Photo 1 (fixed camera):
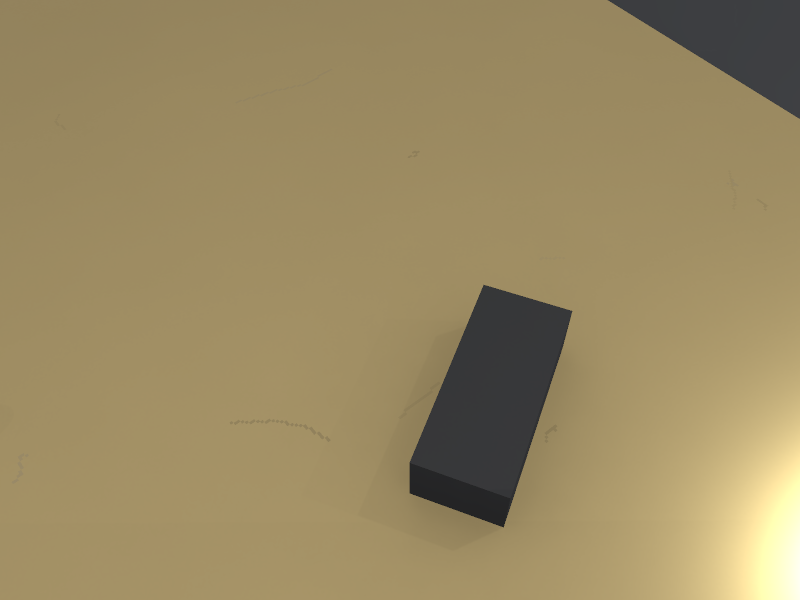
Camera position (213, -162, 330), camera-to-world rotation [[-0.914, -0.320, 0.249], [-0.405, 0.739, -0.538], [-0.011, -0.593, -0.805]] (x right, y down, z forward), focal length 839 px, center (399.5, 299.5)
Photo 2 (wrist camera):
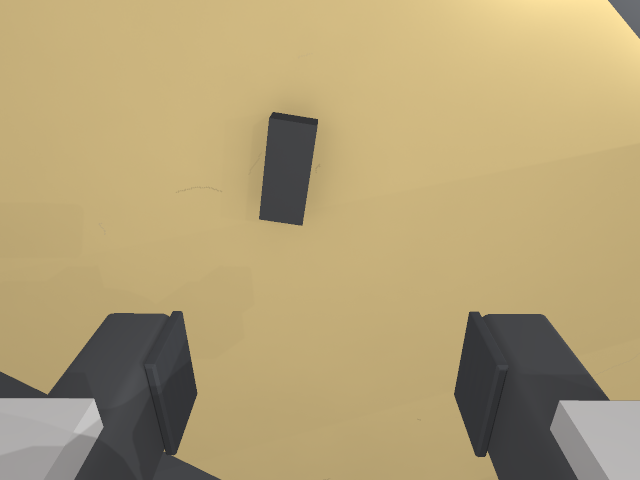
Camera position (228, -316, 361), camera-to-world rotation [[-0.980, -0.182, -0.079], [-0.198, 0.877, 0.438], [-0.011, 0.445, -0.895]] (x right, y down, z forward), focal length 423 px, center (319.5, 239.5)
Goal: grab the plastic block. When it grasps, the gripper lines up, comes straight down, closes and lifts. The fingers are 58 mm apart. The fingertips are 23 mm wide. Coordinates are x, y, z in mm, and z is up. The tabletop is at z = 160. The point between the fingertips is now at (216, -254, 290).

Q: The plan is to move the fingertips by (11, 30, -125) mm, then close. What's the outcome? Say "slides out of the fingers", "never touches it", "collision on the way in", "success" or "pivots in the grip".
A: success

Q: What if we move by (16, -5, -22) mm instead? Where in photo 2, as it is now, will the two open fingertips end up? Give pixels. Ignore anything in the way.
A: (154, 268) and (383, 268)

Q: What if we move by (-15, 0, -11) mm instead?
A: (266, 332) and (507, 332)

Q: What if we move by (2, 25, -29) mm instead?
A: (206, 350) and (398, 350)

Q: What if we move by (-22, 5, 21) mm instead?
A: (277, 473) and (601, 475)
